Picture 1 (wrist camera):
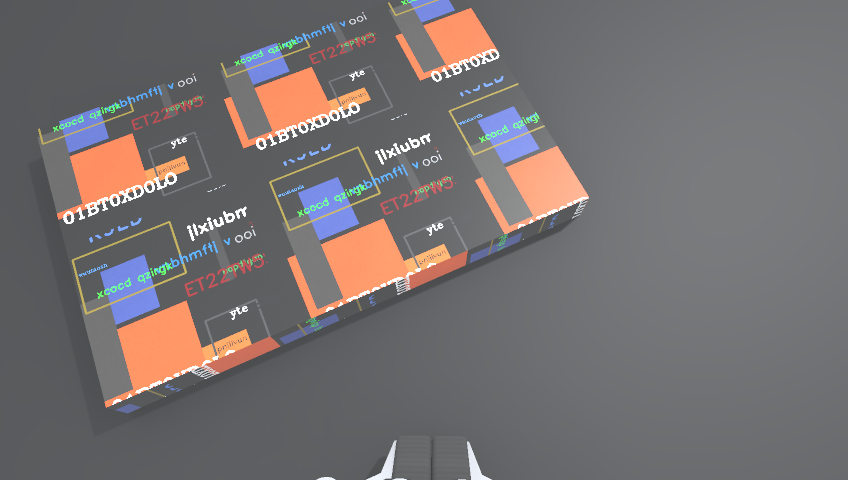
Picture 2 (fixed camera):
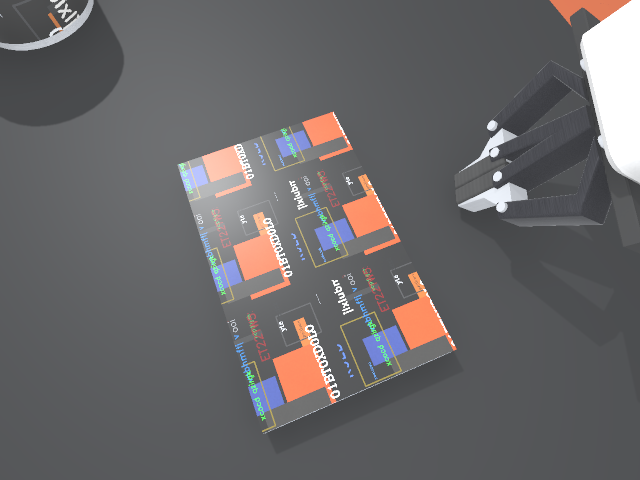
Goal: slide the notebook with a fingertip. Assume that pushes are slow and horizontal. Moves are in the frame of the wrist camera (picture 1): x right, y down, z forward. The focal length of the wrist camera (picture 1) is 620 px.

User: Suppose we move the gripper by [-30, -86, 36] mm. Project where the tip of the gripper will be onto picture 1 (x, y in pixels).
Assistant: [331, 136]

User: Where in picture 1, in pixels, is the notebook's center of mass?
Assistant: [308, 172]

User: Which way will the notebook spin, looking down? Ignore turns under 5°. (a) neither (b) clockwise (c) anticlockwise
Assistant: c
